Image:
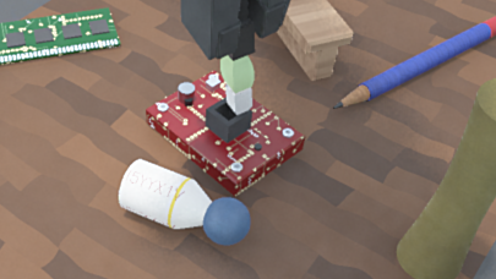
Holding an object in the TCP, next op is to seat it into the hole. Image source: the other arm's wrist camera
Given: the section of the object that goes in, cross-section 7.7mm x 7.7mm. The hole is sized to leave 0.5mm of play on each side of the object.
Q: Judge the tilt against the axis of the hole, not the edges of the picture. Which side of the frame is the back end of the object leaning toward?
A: Left
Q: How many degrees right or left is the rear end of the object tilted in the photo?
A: 8° left.
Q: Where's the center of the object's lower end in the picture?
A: [239, 108]
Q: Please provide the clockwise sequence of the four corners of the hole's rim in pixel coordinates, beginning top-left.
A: [214, 109], [229, 100], [244, 111], [228, 120]
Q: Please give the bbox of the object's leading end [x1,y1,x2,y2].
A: [231, 102, 248, 114]
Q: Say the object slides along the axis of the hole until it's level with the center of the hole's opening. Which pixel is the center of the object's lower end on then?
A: [239, 110]
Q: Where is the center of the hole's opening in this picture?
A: [229, 110]
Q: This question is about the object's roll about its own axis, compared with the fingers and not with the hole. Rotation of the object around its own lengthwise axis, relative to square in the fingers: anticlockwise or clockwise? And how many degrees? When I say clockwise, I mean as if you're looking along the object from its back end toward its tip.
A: 5 degrees clockwise
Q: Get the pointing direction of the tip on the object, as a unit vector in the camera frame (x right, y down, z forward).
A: [0.11, 0.58, 0.81]
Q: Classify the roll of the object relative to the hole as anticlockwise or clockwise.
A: Clockwise
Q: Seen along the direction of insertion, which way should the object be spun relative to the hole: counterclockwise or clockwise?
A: It should be spun counterclockwise.
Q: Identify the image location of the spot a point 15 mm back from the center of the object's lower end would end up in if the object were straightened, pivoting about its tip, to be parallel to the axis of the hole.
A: [242, 79]
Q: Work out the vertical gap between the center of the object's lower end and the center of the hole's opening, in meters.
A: 0.001
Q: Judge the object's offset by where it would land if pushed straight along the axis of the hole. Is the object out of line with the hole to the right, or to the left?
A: right
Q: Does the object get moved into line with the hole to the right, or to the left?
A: left
